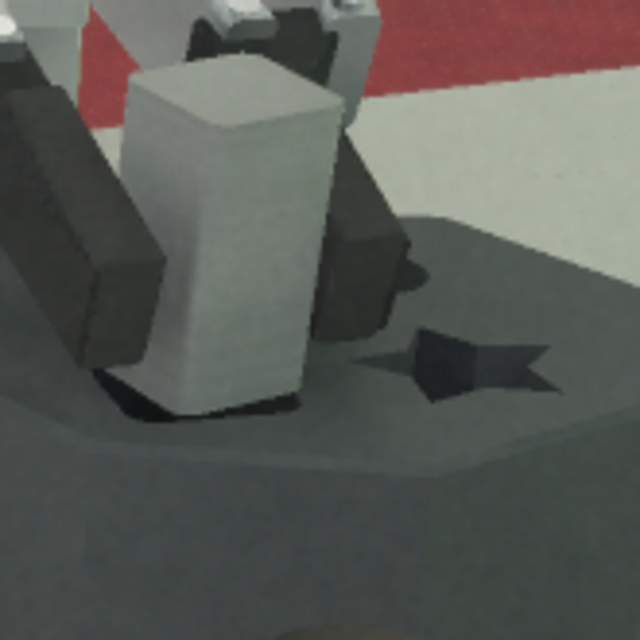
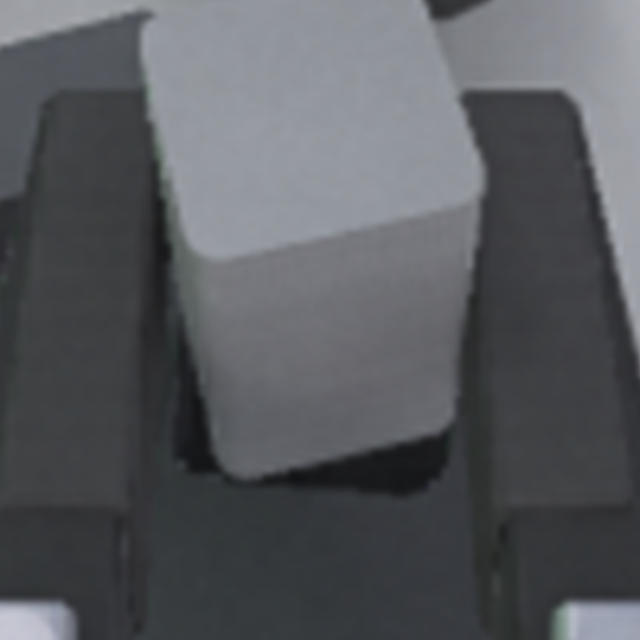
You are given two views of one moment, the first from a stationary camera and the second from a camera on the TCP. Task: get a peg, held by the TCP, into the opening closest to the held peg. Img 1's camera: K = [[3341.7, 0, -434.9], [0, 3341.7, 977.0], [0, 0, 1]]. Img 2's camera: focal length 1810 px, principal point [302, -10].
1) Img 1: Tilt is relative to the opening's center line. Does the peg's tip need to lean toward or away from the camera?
It needs to lean toward the camera.
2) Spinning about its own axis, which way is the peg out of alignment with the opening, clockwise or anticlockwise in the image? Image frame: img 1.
It's out anticlockwise.
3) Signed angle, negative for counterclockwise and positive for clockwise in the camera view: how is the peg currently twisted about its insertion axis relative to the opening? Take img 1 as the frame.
-19°
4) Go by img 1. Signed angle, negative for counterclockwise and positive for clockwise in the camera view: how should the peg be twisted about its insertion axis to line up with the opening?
19°
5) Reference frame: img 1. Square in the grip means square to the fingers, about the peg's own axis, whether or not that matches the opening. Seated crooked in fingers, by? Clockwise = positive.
-14°
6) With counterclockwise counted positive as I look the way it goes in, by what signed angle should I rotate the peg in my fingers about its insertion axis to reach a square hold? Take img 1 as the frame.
-14°
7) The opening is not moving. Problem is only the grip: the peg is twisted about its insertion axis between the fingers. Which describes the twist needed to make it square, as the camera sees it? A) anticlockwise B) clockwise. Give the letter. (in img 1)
B
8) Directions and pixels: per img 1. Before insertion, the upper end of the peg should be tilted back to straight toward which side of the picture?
Left
